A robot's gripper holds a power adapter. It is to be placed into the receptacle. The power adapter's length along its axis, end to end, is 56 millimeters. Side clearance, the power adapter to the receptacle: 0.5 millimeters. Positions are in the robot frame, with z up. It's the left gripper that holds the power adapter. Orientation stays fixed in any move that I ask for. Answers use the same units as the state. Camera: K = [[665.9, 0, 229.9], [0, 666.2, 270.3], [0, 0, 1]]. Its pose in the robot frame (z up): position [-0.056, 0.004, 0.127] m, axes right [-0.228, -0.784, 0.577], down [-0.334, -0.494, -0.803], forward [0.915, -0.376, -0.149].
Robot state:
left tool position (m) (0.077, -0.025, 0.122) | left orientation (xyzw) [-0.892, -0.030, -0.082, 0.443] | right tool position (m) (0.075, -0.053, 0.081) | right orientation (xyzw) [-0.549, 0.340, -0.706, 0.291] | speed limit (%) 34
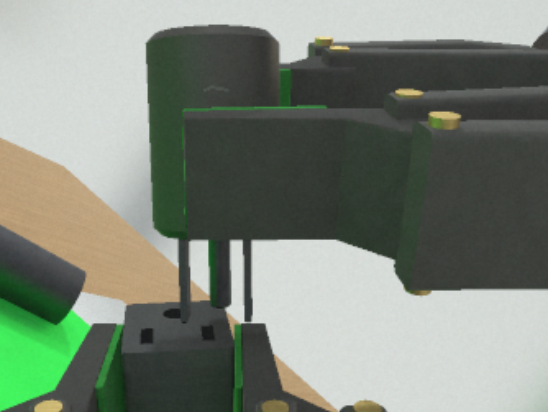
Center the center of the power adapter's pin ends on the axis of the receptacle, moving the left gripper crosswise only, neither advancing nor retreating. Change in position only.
(0.004, 0.007, -0.005)

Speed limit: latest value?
34%
